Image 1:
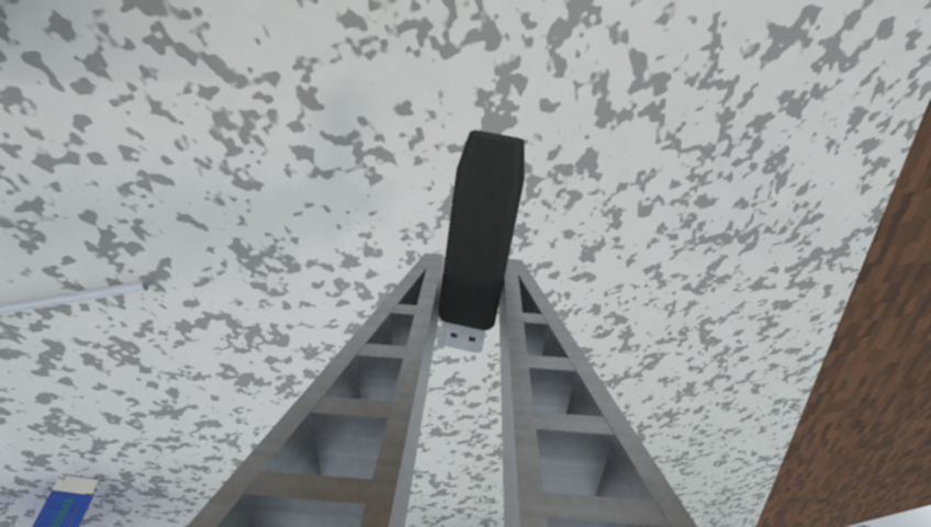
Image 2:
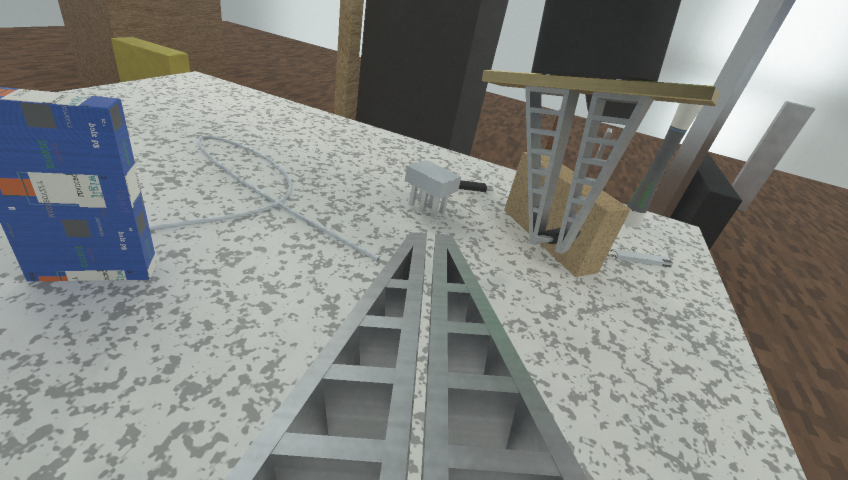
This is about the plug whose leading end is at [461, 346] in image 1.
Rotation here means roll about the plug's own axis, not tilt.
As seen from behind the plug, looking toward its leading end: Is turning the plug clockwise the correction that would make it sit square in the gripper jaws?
No

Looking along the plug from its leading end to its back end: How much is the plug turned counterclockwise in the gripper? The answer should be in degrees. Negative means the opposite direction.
7

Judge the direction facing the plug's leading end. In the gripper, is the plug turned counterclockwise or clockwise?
Counterclockwise
